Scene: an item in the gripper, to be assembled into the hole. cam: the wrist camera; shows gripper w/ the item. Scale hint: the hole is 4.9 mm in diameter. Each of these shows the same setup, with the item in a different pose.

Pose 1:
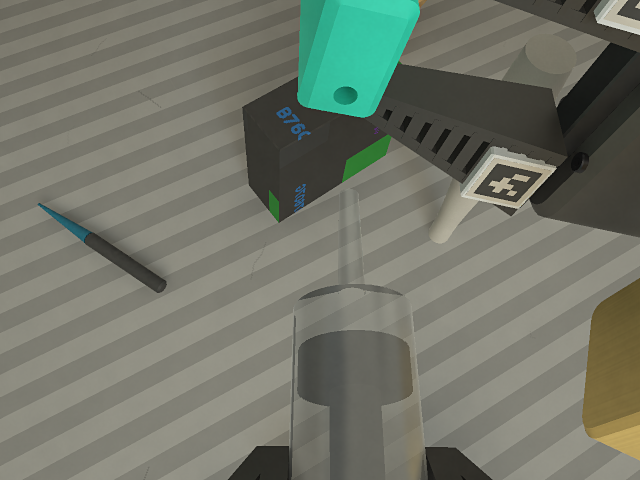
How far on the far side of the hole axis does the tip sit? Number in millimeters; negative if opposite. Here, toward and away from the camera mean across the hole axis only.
0.0
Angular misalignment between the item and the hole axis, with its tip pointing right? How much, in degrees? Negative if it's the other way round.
0.0
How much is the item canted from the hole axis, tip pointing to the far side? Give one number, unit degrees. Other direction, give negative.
0.0
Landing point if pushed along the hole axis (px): (345, 95)

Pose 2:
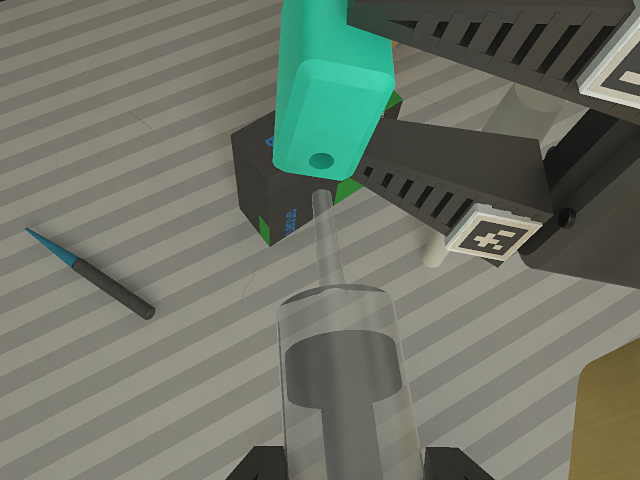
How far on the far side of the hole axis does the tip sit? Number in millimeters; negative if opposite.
-4.1
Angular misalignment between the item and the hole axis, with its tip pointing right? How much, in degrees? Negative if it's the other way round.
-5.5
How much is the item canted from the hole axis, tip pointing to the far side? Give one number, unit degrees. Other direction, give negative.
-0.1
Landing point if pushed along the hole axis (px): (321, 146)

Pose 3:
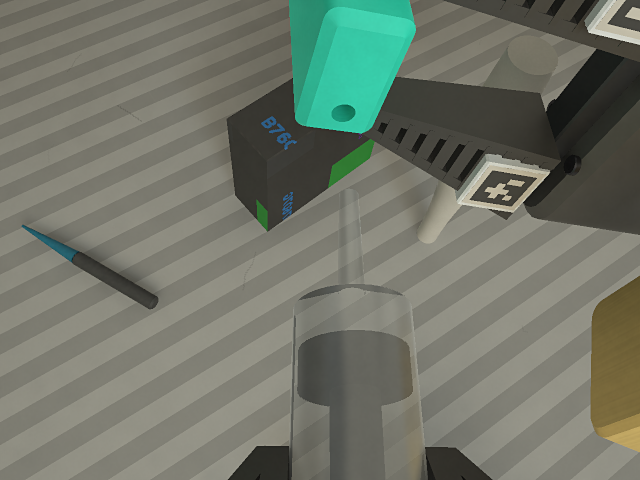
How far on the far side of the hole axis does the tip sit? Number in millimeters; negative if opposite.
-2.3
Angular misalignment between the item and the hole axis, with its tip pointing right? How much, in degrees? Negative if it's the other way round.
3.6
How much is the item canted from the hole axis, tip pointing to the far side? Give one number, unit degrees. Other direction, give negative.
0.4
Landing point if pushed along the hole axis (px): (338, 105)
